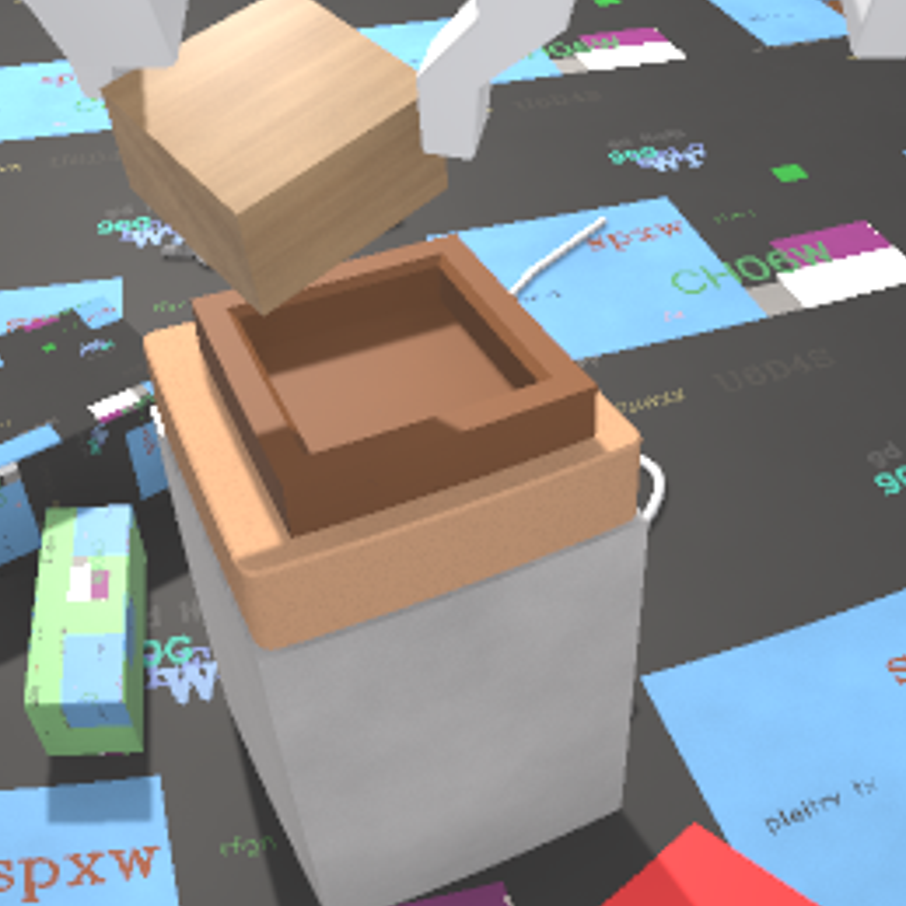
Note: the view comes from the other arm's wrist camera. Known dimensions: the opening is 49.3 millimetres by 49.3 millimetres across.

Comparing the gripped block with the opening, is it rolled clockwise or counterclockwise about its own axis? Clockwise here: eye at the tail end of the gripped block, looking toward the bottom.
Counterclockwise

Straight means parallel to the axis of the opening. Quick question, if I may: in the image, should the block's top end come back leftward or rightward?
It should come back 4° rightward.

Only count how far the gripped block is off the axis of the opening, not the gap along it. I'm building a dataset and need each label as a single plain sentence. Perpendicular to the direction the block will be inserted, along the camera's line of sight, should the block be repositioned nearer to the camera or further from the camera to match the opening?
It should be repositioned nearer to the camera.

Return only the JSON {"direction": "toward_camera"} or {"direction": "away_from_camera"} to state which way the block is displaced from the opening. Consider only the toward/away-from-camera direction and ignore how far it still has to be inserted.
{"direction": "away_from_camera"}

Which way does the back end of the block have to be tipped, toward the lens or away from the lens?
Away from the lens

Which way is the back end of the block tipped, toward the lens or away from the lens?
Toward the lens

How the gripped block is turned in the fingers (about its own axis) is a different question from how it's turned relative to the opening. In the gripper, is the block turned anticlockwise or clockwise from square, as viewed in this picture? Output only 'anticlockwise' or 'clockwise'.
clockwise

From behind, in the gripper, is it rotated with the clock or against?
with

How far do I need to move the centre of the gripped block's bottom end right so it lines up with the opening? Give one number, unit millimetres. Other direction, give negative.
17

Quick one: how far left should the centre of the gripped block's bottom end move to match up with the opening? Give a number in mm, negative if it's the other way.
-17

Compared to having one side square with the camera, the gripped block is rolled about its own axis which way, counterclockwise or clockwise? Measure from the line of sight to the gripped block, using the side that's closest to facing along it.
Counterclockwise
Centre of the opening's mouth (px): [380, 343]
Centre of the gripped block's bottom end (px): [285, 189]
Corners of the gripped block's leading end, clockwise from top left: [130, 188], [304, 83], [448, 188], [263, 317]
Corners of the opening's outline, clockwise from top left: [236, 310], [438, 258], [539, 375], [310, 446]
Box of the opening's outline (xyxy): [236, 258, 539, 446]
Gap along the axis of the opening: 36 mm
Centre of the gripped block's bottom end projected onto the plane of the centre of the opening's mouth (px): [301, 335]
